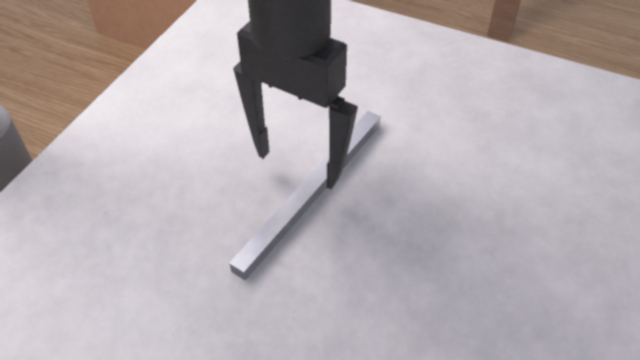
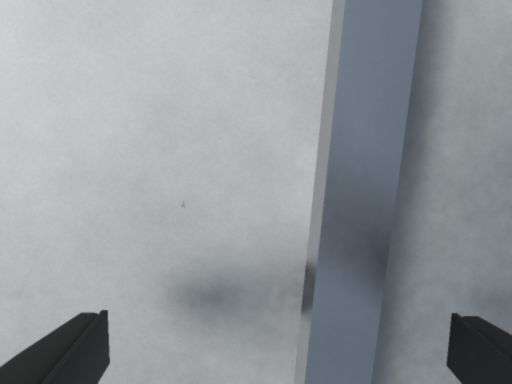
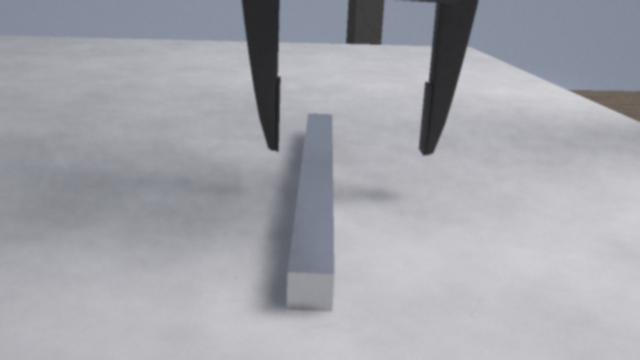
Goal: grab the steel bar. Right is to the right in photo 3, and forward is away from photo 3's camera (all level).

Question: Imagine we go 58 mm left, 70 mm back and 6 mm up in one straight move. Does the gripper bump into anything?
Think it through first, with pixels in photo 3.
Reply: Path of the gripper's tip: (350, 150) to (239, 175)
Height above the table: 29 mm to 34 mm
Nothing is in the way.
Answer: No
